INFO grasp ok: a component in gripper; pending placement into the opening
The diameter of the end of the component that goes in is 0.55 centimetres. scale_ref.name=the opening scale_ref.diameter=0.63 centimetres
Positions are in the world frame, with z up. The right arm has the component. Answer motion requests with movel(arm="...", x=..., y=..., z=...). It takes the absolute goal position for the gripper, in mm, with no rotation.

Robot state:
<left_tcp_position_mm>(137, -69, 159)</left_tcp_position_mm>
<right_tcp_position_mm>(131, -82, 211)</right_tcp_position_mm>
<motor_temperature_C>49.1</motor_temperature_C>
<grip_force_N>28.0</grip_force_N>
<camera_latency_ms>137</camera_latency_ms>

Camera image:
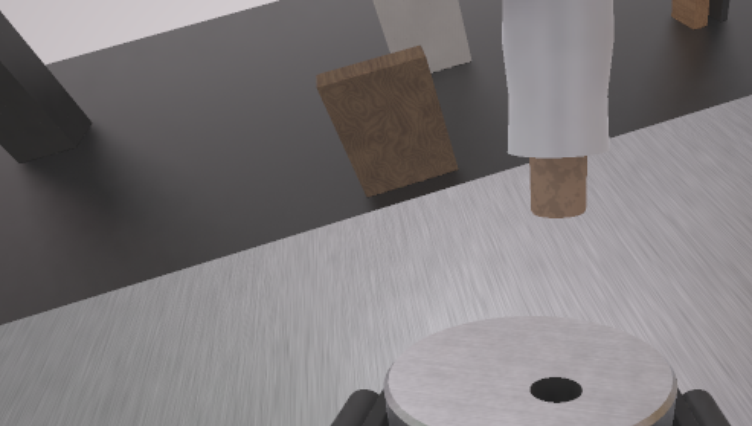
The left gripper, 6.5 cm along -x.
movel(arm="left", x=72, y=-69, z=159)

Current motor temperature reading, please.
49.1 C
